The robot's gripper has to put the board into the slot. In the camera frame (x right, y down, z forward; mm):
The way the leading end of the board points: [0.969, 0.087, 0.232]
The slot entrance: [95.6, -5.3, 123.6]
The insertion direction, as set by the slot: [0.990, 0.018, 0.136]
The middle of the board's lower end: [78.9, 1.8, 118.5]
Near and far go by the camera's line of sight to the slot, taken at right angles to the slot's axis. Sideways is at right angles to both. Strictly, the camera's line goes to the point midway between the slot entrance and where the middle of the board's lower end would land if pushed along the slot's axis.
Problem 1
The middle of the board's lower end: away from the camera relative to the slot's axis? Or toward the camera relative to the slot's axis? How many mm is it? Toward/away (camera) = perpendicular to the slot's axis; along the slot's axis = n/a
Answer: Toward, 3.1 mm

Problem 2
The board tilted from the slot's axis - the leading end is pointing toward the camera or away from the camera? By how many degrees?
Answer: Away, 5°

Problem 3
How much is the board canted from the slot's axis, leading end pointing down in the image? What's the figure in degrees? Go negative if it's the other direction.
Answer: 4

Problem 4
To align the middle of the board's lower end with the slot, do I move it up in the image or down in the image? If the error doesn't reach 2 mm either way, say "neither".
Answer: Up
